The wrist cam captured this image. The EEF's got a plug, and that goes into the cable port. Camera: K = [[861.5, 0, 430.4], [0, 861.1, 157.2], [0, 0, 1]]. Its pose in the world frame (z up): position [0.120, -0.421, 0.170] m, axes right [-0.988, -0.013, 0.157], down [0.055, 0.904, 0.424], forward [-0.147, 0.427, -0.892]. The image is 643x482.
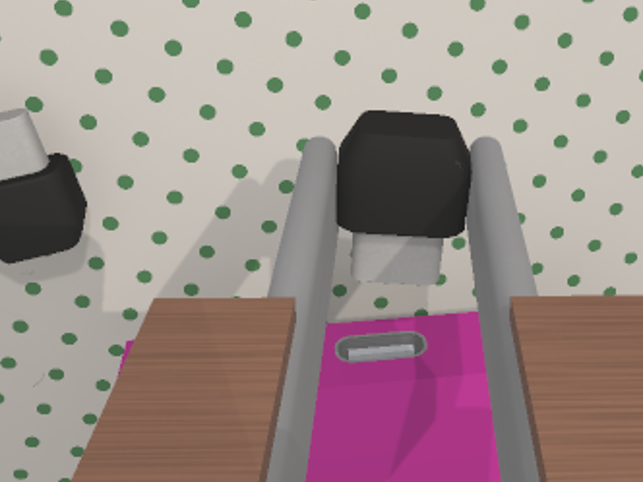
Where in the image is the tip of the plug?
(394, 273)
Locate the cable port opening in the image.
(381, 346)
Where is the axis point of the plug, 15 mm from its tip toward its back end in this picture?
(401, 201)
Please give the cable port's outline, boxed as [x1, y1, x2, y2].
[337, 333, 423, 360]
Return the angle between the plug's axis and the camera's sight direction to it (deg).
53.1°
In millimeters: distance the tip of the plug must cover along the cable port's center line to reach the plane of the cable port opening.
19.1 mm
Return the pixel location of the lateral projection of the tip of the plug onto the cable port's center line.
(379, 259)
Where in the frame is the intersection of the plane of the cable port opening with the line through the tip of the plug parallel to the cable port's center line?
(395, 362)
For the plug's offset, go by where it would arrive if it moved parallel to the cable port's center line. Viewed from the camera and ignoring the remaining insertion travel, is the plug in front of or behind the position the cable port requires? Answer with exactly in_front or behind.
in_front
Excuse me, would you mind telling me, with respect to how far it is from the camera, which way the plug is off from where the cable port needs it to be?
Too near the camera
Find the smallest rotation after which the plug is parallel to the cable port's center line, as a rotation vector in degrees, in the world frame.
[5, 0, 4]
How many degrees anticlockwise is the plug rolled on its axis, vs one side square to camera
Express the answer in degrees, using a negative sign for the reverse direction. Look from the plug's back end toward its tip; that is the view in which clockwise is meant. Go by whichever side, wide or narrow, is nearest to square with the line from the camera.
2.6
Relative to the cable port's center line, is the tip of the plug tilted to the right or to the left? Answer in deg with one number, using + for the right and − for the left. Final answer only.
-4.4
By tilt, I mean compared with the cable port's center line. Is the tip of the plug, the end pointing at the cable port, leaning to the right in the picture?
No
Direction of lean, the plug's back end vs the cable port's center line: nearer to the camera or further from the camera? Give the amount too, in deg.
Nearer, 4.1°
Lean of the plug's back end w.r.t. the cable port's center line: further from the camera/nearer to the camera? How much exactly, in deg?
Nearer, 4.1°
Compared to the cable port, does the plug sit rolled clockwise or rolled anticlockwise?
Clockwise
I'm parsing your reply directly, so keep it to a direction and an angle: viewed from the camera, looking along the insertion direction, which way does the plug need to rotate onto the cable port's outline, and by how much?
counterclockwise 7.3°
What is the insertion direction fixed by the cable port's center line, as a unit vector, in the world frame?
[0.00, 1.00, 0.00]
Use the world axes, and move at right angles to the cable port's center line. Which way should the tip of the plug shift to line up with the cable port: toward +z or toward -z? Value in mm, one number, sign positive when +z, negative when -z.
-5.0
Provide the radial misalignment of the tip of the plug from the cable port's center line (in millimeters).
5.4 mm
